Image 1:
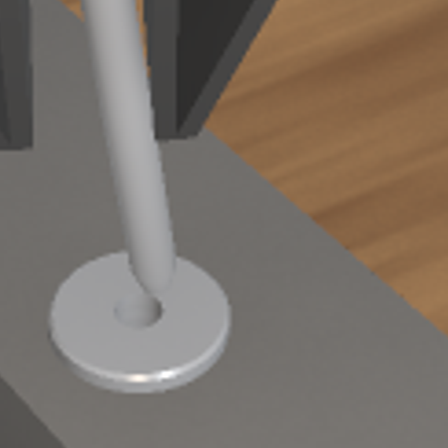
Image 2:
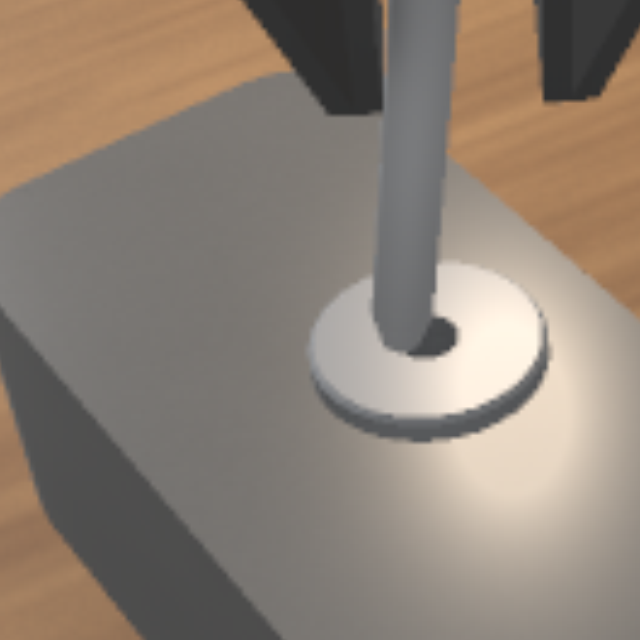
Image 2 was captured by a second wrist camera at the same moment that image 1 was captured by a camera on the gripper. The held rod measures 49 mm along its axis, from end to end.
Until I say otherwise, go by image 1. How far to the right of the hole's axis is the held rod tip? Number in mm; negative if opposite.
1.6
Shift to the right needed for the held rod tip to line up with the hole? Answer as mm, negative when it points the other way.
-1.6
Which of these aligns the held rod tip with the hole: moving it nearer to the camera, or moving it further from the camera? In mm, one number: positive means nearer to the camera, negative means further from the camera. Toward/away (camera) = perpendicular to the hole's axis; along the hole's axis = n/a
1.7
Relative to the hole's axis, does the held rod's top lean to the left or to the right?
left
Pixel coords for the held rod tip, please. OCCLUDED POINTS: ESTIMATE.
[156, 285]
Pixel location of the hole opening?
[138, 310]
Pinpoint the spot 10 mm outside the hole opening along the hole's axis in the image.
[138, 224]
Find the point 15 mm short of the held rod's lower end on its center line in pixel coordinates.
[133, 149]
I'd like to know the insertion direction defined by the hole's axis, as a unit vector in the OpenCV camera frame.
[0.05, 0.60, 0.80]
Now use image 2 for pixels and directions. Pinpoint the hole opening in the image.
[427, 337]
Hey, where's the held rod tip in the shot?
[400, 339]
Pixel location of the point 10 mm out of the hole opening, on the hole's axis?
[415, 219]
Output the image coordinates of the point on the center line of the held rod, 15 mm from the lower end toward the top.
[413, 158]
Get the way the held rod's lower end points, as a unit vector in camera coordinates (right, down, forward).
[-0.04, 0.63, 0.78]
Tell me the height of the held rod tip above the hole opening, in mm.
1.4 mm
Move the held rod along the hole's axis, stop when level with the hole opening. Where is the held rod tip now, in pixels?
[402, 355]
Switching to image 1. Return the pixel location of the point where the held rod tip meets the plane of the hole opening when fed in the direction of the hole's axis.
[156, 296]
